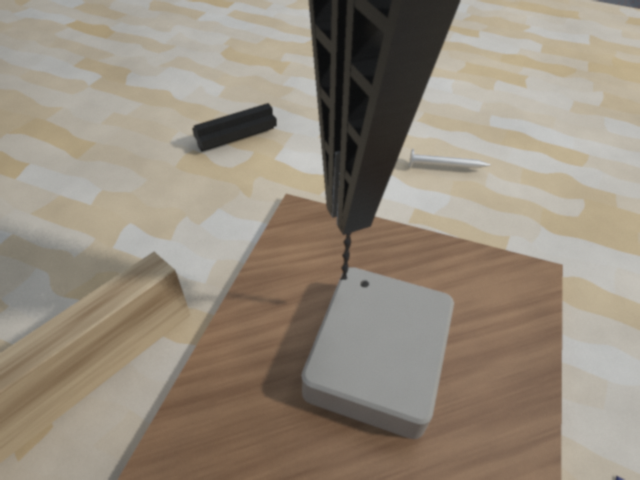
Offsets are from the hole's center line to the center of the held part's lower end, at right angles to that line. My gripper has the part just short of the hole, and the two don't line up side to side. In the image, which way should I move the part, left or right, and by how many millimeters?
Right, 9.4 mm
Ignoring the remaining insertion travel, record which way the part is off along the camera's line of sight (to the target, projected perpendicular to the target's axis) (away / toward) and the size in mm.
Toward, 5.0 mm
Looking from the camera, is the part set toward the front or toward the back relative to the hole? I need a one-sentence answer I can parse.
It is set toward the front.
